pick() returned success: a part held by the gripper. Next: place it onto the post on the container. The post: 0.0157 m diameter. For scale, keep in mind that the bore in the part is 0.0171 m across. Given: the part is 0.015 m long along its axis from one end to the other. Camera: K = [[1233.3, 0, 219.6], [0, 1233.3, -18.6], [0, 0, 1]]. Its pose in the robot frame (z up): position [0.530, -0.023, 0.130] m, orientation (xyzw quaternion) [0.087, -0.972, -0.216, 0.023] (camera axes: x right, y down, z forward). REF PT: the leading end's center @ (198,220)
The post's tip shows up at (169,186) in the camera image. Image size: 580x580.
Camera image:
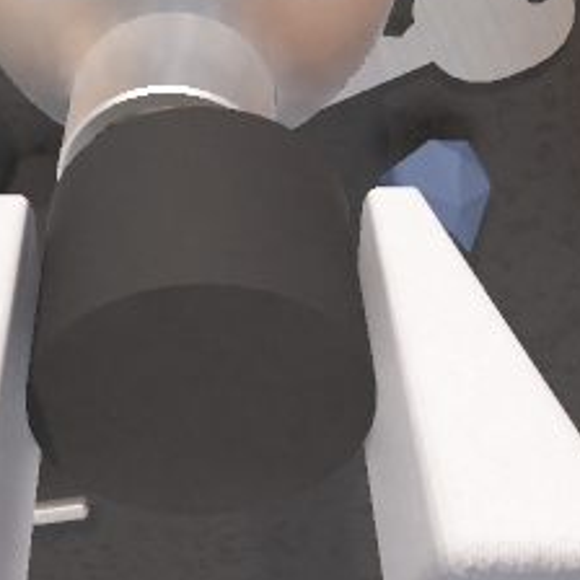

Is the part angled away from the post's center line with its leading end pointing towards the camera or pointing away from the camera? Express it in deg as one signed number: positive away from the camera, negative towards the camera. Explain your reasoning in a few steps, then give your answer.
If it were straight, the part would be seen about 36° from end-on
It's seen about 44° from end-on
Its rear end leans 44 - 36 = 8° away from the camera, so its leading end points towards the camera
Final answer: -8
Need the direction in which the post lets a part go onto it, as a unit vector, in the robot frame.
[0.00, 0.00, -1.00]
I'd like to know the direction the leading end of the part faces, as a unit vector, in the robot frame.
[0.04, -0.13, -0.99]
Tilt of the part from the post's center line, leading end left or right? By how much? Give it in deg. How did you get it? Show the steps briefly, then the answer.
Leading end at (198,220)
10 mm back along its center line: (200,338)
If it were straight, that would be at (197,322)
The difference has a component of 3.9 px right
At about 16.9 px/mm, that's 3.9 / 16.9 = 0.2 mm
Its rear end leans asin(0.2 / 10) = 1° that way, so its leading end points left
Final answer: 1° left
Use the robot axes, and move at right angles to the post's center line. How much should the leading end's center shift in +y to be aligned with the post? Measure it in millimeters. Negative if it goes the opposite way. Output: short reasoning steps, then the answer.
Move right ≈ -2.1 mm, along [-0.99, -0.14, 0.00]
Move away from the camera ≈ 0.5 mm, along [-0.14, 0.99, 0.00]
y: -2.1 × -0.14 + 0.5 × 0.99 = 0.8 mm
Final answer: 0.8
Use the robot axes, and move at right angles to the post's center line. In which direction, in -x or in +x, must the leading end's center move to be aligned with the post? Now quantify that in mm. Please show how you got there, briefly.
Move right ≈ -2.1 mm, along [-0.99, -0.14, 0.00]
Move away from the camera ≈ 0.5 mm, along [-0.14, 0.99, 0.00]
x: -2.1 × -0.99 + 0.5 × -0.14 = 2.0 mm
Final answer: 2.0 mm +x
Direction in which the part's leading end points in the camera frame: [-0.03, -0.54, 0.84]
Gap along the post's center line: 4.6 mm
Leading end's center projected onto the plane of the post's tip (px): (199,181)
